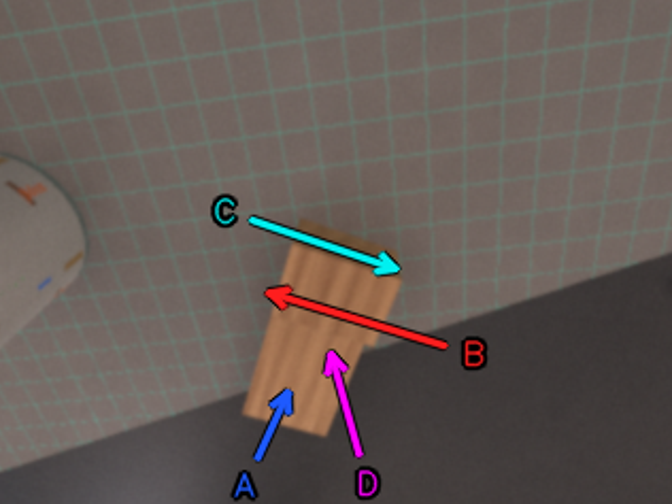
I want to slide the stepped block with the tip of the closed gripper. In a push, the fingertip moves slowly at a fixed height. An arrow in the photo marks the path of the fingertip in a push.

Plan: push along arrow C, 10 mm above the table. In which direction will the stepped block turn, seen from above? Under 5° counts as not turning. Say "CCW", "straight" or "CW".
CW
